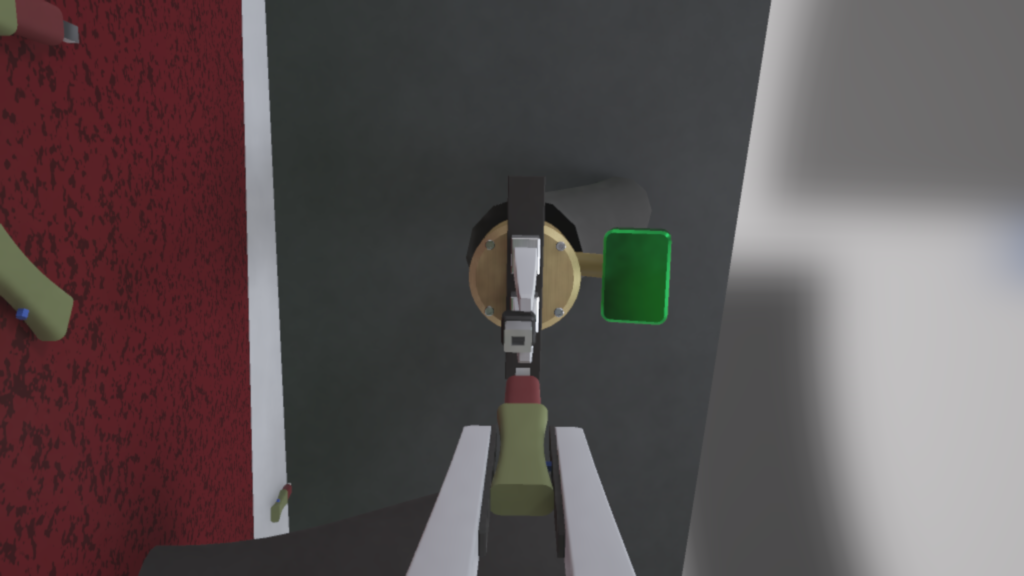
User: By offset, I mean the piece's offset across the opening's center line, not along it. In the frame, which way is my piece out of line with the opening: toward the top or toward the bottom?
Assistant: bottom

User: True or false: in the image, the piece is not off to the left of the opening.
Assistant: True

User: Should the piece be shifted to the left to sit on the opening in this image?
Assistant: Yes

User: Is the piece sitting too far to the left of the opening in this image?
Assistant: No

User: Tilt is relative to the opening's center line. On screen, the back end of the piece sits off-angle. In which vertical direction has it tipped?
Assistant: Down

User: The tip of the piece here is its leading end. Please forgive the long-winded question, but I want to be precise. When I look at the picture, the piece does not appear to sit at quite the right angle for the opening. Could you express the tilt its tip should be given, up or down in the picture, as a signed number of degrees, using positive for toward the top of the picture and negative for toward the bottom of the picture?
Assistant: -2°

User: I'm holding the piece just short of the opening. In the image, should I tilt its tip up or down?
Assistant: Down
